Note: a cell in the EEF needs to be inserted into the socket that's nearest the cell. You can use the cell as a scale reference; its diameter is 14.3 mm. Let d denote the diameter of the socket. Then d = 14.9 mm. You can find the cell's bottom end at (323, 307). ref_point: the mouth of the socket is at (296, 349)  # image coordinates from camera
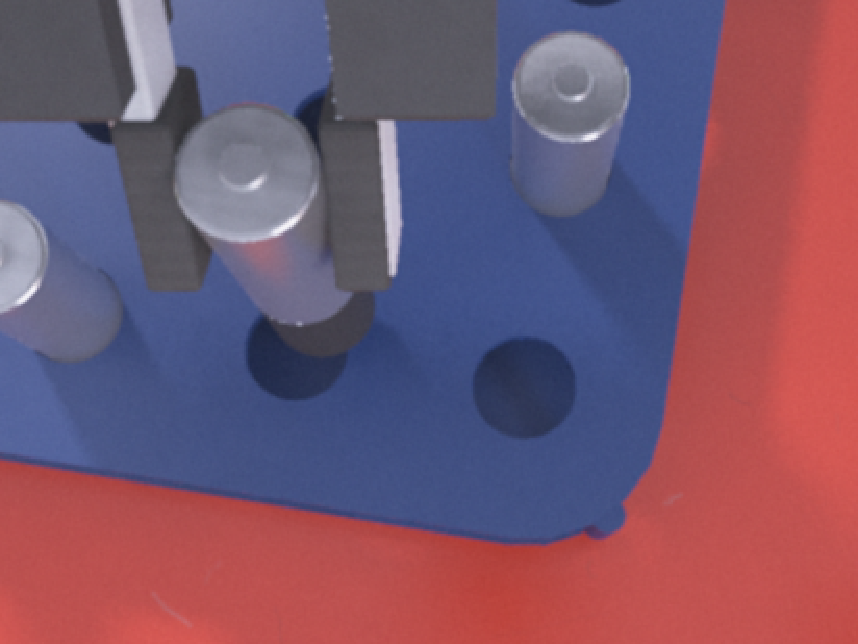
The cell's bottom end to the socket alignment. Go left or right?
Left

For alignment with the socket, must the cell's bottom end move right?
No

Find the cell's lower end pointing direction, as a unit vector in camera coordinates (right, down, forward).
[0.01, 0.19, 0.98]

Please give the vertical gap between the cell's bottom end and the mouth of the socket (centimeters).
0.7

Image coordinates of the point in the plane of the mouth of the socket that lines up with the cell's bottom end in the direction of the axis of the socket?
(331, 319)

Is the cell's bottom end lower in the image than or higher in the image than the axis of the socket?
Higher

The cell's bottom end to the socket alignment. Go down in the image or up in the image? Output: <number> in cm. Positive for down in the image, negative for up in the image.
+0.4

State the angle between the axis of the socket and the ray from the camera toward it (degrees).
15.1

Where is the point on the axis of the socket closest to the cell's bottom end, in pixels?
(287, 338)

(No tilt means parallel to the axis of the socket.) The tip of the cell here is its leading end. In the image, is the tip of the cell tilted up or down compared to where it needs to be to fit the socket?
down

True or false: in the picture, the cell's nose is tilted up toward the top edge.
False

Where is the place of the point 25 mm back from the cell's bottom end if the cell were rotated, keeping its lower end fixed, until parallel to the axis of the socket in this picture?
(293, 256)
